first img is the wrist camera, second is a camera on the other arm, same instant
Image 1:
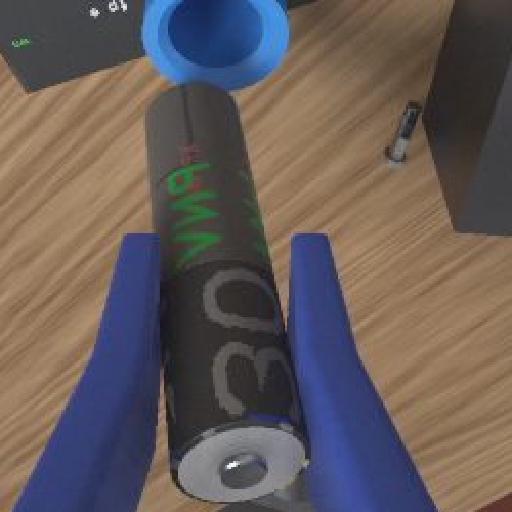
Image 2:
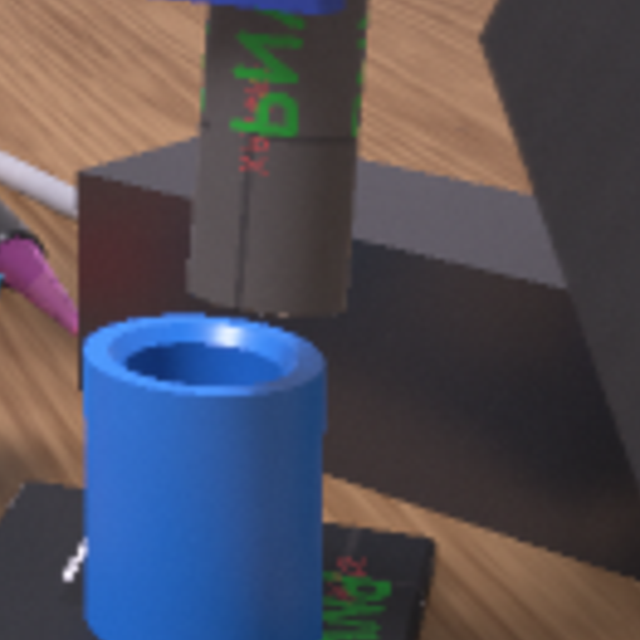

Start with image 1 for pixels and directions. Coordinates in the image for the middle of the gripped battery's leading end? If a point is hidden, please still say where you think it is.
(191, 117)
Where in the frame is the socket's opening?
(215, 36)
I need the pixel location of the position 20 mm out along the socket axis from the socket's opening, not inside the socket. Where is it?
(214, 104)
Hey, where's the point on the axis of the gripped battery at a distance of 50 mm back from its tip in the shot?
(226, 356)
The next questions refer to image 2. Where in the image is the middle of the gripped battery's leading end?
(266, 300)
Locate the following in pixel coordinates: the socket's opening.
(202, 353)
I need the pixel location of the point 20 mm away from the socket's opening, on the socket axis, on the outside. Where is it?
(202, 200)
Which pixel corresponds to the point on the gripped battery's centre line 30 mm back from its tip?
(284, 53)
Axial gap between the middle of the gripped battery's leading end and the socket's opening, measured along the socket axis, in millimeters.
10.7 mm
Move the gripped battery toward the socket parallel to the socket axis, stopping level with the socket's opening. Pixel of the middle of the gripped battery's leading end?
(265, 385)
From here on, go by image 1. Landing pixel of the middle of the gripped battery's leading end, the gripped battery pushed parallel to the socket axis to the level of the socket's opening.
(193, 81)
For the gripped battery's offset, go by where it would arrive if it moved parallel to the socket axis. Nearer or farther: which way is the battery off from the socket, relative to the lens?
Farther
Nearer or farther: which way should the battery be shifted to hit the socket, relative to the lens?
Nearer
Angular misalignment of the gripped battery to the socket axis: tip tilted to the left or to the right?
Left
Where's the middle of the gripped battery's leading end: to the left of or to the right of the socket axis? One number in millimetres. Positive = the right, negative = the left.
-4.1
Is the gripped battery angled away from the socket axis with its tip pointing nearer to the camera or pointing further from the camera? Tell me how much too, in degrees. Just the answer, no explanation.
0 deg
